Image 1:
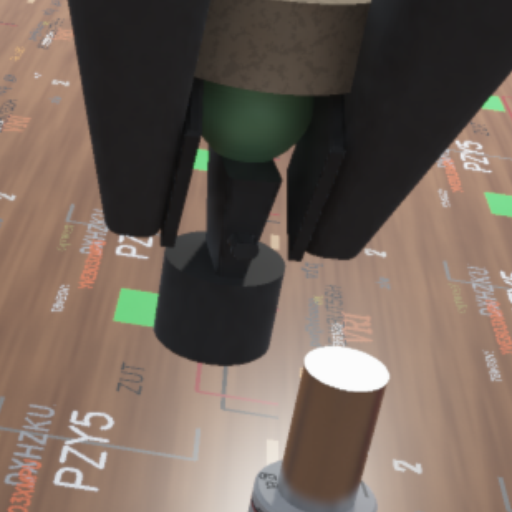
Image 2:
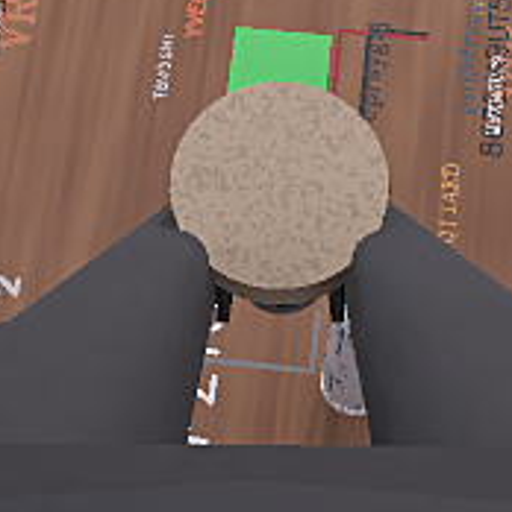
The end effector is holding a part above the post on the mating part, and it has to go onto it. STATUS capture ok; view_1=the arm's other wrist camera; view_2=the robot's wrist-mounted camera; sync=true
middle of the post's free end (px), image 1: x=346, y=368
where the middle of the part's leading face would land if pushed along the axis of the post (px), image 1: x=208, y=353
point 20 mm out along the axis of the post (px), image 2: x=403, y=245
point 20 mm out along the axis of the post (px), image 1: x=378, y=237
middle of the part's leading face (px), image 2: x=282, y=269
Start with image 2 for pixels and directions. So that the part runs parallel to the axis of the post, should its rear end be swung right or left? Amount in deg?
0 deg
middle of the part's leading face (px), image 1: x=211, y=336
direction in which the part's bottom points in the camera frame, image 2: [0.04, 0.30, 0.95]
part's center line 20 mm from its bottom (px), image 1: x=234, y=201
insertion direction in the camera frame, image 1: [-0.11, 0.85, 0.51]
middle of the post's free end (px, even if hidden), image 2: x=392, y=274
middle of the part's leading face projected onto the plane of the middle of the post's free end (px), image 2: x=282, y=273
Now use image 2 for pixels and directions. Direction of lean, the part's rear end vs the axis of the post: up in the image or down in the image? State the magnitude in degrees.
0 deg
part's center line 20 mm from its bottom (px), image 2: x=280, y=239
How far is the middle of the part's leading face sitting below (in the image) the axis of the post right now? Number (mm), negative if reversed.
-0.5
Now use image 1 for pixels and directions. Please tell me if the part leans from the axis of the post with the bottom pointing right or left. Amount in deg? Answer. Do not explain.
0 deg
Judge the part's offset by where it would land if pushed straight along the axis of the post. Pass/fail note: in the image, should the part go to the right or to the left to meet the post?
To the right
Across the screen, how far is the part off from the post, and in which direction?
18.9 mm to the left
